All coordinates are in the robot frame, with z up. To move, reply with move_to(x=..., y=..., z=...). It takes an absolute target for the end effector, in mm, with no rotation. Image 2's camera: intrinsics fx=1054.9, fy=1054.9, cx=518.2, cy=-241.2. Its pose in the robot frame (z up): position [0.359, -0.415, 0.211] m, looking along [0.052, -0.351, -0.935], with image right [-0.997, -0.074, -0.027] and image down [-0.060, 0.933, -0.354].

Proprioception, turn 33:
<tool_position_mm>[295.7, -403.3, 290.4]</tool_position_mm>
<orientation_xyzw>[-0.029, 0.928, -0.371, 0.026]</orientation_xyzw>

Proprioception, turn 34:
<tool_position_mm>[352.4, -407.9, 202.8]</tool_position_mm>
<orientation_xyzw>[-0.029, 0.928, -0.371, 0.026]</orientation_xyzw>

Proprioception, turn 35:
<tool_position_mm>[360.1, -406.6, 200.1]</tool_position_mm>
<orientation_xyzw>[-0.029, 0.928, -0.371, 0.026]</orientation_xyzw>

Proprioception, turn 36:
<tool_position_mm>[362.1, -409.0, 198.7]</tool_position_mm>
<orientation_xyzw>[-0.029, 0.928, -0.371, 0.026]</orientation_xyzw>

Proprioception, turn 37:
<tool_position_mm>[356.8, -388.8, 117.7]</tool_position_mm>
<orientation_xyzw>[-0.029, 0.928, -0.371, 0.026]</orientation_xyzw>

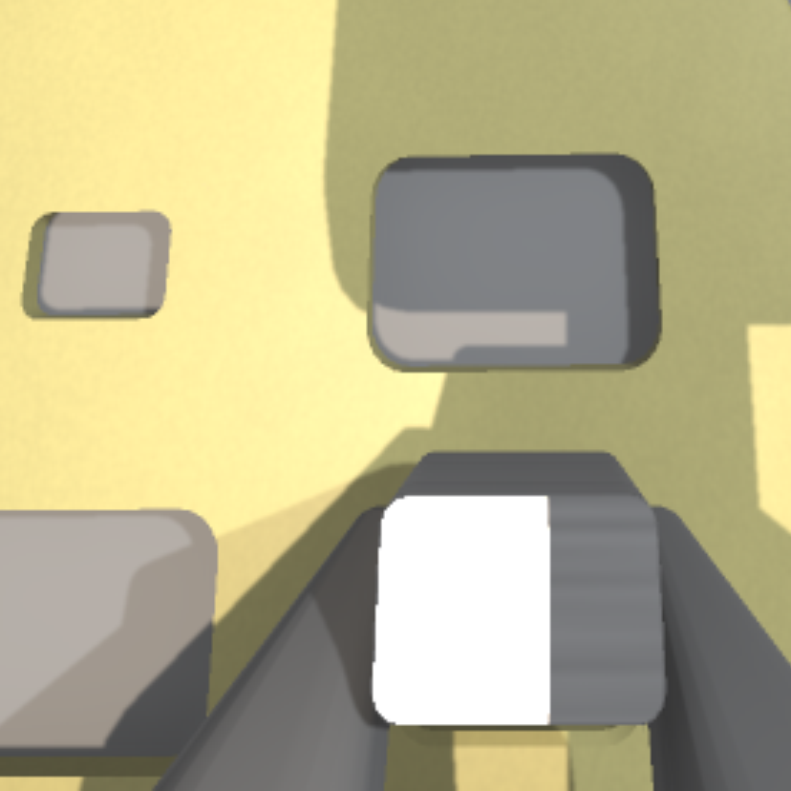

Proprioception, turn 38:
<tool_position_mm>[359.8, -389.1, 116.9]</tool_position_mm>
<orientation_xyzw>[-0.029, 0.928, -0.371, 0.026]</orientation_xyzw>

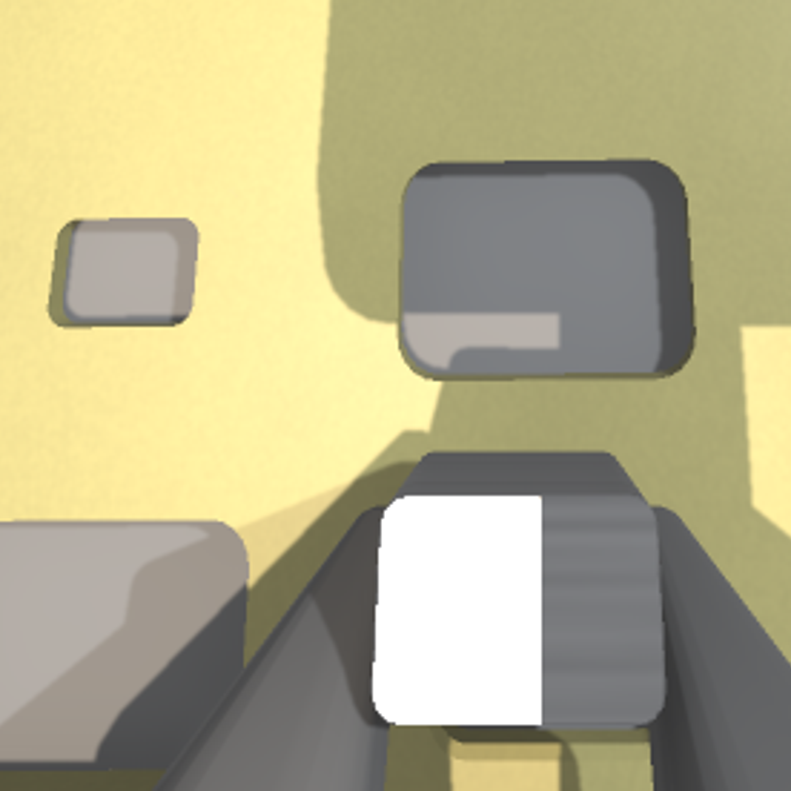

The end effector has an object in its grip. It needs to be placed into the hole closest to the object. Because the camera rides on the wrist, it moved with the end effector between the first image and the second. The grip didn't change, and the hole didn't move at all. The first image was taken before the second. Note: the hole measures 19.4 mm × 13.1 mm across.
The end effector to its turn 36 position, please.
move_to(x=362.1, y=-409.0, z=198.7)
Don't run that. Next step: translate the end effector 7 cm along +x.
move_to(x=429.8, y=-389.1, z=116.9)
